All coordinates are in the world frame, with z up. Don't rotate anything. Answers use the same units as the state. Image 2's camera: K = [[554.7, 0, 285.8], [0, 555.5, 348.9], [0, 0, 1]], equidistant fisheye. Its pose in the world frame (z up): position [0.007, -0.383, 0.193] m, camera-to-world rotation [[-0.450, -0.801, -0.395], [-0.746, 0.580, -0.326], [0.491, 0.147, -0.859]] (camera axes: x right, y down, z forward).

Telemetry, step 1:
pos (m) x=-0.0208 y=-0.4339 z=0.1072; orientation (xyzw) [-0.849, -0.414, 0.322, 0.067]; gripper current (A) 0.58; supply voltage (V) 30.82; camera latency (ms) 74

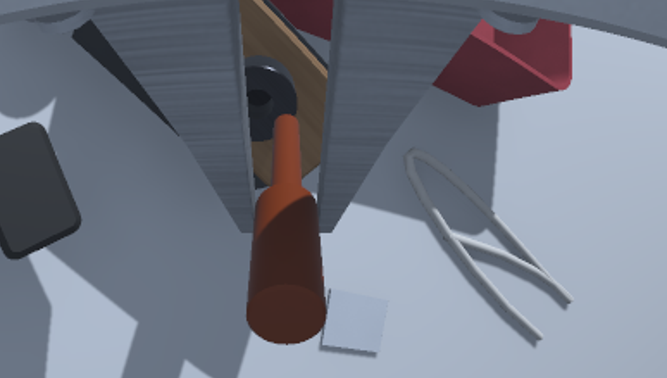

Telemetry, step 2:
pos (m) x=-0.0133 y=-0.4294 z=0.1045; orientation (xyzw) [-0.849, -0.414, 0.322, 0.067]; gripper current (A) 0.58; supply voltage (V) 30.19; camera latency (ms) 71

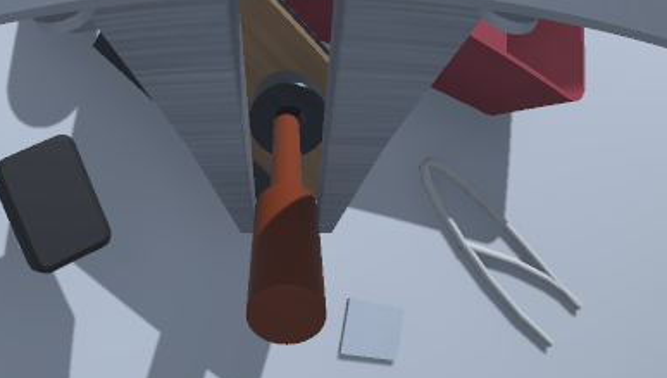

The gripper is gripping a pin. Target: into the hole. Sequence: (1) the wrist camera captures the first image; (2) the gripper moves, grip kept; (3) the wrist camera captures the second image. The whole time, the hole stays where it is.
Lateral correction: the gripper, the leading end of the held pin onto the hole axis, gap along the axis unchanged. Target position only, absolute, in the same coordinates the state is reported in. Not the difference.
x=-0.0145 y=-0.4299 z=0.1046

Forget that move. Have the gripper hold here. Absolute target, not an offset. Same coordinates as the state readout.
x=-0.0133 y=-0.4294 z=0.1045

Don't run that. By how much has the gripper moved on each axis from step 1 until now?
x=0.0075 y=0.0045 z=-0.0027
